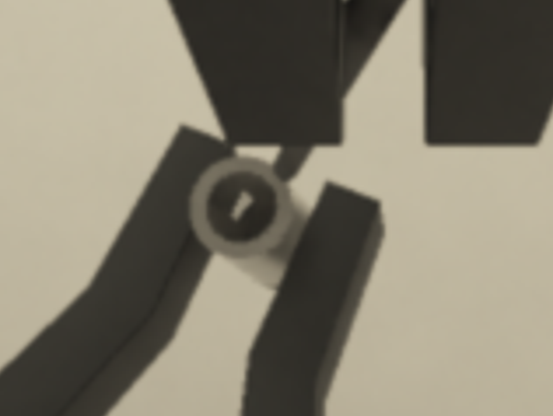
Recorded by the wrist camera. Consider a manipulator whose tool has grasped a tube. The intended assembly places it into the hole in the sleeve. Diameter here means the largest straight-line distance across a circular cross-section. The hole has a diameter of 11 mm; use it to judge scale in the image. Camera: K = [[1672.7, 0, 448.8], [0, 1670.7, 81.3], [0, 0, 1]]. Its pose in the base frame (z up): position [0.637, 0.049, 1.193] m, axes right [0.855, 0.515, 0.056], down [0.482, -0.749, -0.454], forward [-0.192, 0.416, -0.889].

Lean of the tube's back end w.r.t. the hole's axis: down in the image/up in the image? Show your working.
Tip at [285, 168]
50 mm back along its center line: [308, 125]
If it were straight, that would be at [215, 87]
The difference has a component of 37.4 px down in the image
At about 7.95 px/mm, that's 37.4 / 7.95 = 4.7 mm
Its back end leans asin(4.7 / 50) = 5° that way, so its tip points up in the image
So: down
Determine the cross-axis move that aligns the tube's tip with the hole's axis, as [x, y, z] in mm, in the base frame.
[-2.8, -8.1, -2.1]
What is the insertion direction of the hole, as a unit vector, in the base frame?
[0.00, 0.26, -0.97]
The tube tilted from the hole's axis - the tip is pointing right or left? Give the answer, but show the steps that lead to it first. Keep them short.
Tip at [285, 168]
50 mm back along its center line: [308, 125]
If it were straight, that would be at [215, 87]
The difference has a component of 91.3 px right
At about 8.09 px/mm, that's 91.3 / 8.09 = 11.3 mm
Its back end leans asin(11.3 / 50) = 13° that way, so its tip points left
So: left
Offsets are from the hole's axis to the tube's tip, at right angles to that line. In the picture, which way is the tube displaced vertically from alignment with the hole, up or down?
Up
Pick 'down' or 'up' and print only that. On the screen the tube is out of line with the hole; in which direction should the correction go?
down
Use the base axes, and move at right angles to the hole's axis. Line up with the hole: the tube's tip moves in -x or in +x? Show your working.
Move right ≈ -6.7 mm, along [0.86, 0.50, 0.13]
Move down in the image ≈ 5.8 mm, along [0.51, -0.83, -0.22]
x: -6.7 × 0.86 + 5.8 × 0.51 = -2.8 mm
So: -x
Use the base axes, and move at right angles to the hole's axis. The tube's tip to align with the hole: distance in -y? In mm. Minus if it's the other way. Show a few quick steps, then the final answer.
Move right ≈ -6.7 mm, along [0.86, 0.50, 0.13]
Move down in the image ≈ 5.8 mm, along [0.51, -0.83, -0.22]
y: -6.7 × 0.5 + 5.8 × -0.83 = -8.2 mm
So: 8.2
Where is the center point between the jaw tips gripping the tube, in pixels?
[383, 33]
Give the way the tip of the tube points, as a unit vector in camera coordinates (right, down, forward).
[-0.15, 0.15, 0.98]
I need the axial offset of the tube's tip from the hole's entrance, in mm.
0.6 mm
